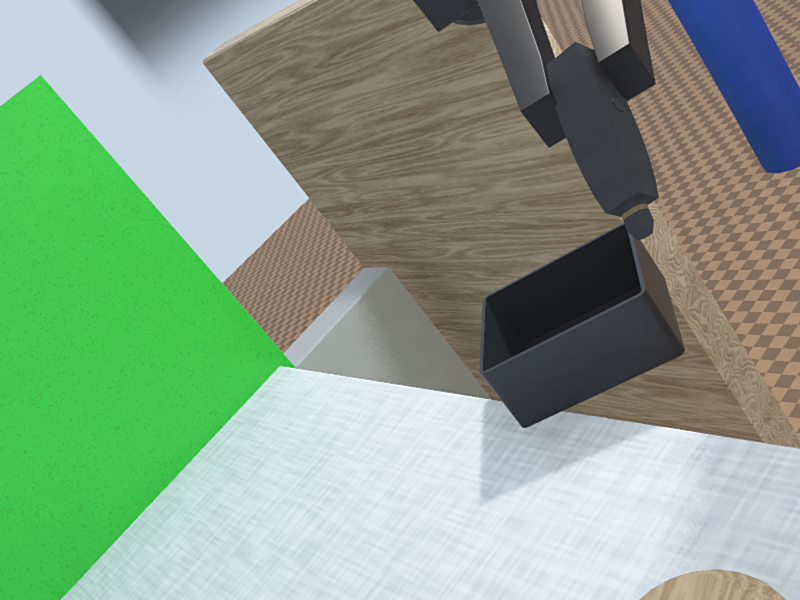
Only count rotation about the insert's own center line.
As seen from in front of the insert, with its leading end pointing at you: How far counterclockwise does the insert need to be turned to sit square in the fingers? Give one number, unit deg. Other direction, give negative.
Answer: -15

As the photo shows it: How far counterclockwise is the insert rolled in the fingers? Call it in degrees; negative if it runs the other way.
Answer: 15
